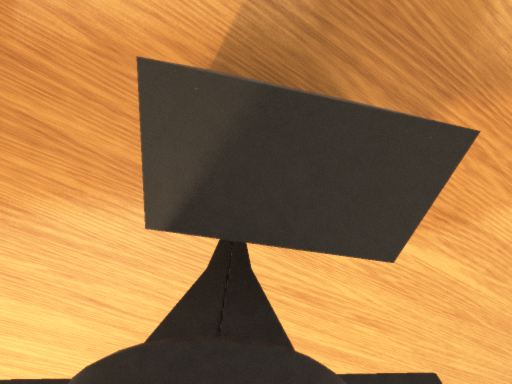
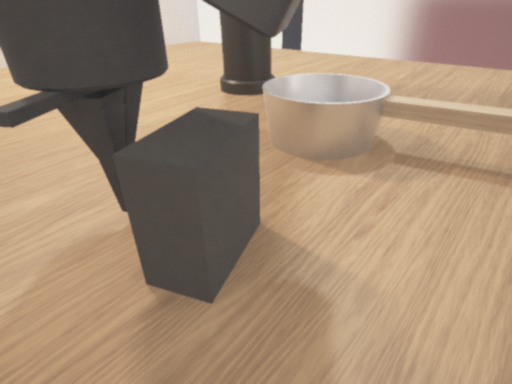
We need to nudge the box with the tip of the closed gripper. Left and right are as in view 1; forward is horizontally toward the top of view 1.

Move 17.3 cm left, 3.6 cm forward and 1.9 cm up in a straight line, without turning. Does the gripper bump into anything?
No.
